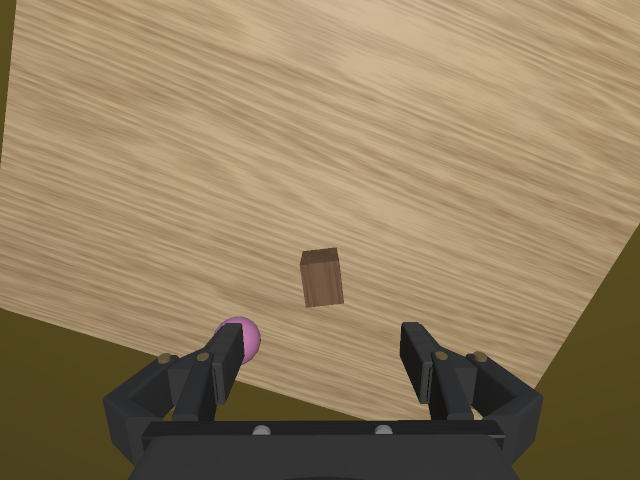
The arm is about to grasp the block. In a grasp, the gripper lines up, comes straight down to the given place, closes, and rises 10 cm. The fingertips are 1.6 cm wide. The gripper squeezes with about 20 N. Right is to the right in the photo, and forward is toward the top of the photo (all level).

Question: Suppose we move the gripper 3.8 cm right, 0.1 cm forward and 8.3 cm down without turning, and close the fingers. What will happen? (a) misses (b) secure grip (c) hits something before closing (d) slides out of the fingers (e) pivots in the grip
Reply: c

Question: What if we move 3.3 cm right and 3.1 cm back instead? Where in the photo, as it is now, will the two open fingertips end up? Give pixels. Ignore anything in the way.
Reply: (312, 393) and (460, 392)

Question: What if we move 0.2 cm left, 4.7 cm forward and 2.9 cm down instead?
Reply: (248, 233) and (387, 232)

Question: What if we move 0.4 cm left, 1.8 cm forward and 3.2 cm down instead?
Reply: (248, 282) and (380, 281)

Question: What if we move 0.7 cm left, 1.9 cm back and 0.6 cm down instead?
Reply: (236, 364) and (381, 364)

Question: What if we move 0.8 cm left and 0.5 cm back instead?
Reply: (227, 348) and (382, 347)

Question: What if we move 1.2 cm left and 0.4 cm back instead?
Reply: (220, 346) and (375, 345)

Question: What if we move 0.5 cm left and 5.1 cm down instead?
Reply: (255, 296) and (371, 295)

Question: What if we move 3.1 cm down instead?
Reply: (257, 310) and (386, 309)
